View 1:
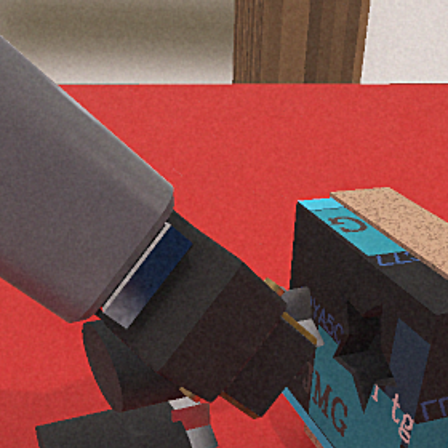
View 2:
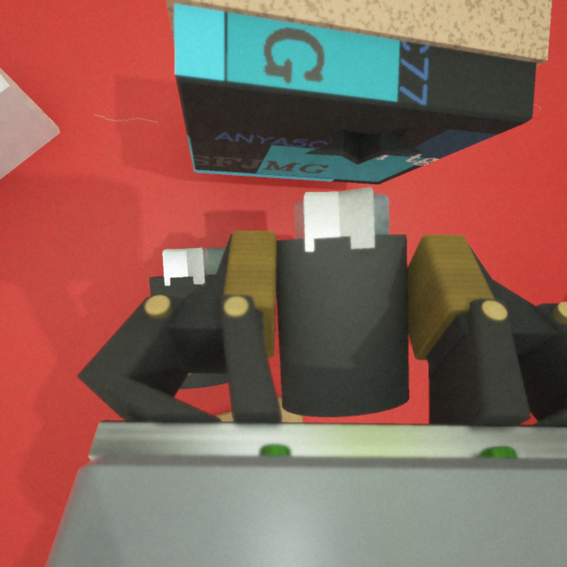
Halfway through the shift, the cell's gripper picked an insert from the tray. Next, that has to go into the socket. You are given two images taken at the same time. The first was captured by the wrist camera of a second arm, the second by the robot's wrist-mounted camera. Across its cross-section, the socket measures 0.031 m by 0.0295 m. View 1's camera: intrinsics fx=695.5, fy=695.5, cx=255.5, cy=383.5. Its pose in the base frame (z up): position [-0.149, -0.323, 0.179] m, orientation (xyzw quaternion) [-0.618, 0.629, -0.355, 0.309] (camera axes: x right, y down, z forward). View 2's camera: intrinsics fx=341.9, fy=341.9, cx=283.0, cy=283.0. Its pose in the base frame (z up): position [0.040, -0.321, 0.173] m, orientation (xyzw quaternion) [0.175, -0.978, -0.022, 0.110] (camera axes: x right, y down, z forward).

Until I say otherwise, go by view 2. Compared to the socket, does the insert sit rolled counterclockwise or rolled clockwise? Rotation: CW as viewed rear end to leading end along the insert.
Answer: counterclockwise
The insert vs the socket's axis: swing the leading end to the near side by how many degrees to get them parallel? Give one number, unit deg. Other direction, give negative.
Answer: -1
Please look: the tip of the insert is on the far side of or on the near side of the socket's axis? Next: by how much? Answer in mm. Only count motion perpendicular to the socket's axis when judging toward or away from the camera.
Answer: near side, 9 mm
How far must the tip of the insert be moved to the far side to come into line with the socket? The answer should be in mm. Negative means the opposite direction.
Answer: +9
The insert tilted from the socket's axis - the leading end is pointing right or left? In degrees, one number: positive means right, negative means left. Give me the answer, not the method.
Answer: -4
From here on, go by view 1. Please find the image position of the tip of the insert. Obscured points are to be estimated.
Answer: [300, 325]
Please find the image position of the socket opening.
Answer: [361, 351]
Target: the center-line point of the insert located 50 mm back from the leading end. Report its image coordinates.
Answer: [120, 361]
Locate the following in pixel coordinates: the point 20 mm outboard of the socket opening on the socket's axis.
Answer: [295, 363]
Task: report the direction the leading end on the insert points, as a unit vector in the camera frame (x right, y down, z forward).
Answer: [0.90, -0.21, 0.39]
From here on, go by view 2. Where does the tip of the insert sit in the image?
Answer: [339, 196]
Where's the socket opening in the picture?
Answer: [364, 147]
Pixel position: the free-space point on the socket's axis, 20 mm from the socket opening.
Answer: [362, 220]
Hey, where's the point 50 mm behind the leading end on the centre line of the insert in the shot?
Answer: [345, 383]
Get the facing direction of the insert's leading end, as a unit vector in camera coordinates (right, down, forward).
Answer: [-0.05, -0.99, -0.09]
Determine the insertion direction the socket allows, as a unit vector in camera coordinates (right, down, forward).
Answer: [0.02, -1.00, -0.08]
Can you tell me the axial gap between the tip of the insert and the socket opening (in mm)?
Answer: 15 mm
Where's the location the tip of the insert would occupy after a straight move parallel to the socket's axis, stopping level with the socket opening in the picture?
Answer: [341, 137]
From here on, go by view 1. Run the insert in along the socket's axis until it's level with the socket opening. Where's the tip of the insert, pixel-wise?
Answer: [348, 317]
